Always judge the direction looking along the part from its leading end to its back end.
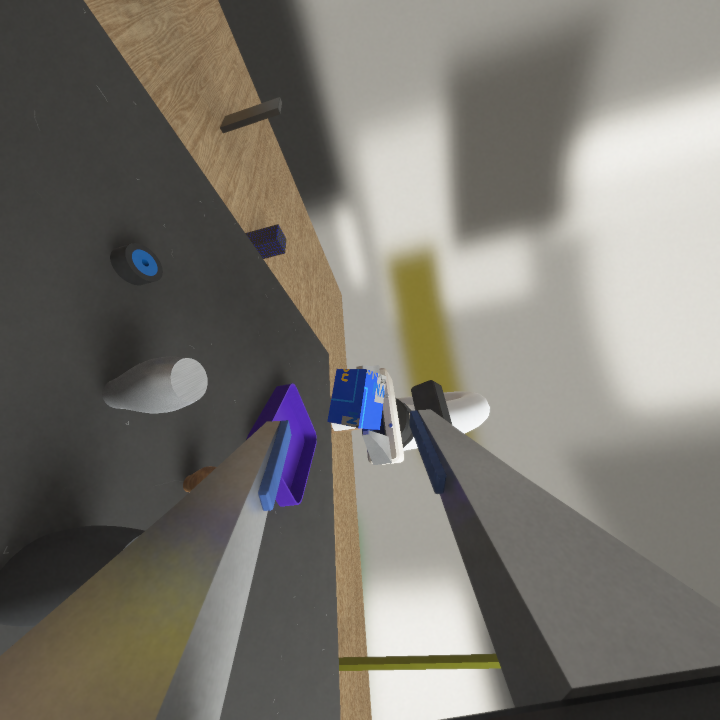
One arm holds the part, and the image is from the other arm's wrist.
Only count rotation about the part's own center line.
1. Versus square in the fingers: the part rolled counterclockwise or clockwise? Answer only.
Clockwise
